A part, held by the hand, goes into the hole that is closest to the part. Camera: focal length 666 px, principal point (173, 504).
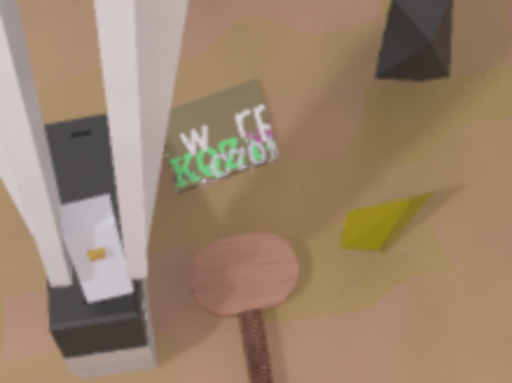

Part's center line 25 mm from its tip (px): (90, 230)
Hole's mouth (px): (94, 300)

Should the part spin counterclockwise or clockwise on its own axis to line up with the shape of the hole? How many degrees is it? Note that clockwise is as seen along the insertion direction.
Unclear from this view: probably between 34.0 degrees clockwise and 0.0 degrees. I'd look again from closer, or from another side.
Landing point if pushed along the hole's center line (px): (113, 298)
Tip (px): (112, 298)
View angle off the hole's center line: 37.2 degrees

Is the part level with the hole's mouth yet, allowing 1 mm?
Yes

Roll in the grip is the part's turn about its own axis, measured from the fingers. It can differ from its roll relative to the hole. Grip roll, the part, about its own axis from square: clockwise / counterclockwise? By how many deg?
Unclear from this view: probably between 8.0 degrees clockwise and 26.0 degrees counterclockwise. I'd look again from closer, or from another side.
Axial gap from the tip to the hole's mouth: 0.1 mm

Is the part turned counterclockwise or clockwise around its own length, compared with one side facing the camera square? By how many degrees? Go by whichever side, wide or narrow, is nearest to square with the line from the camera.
Can't tell exactly from this view: probably between 33.0 degrees clockwise and 1.0 degrees counterclockwise. A closer look or another angle would help.
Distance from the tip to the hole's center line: 4.9 mm
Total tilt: 0.0 degrees
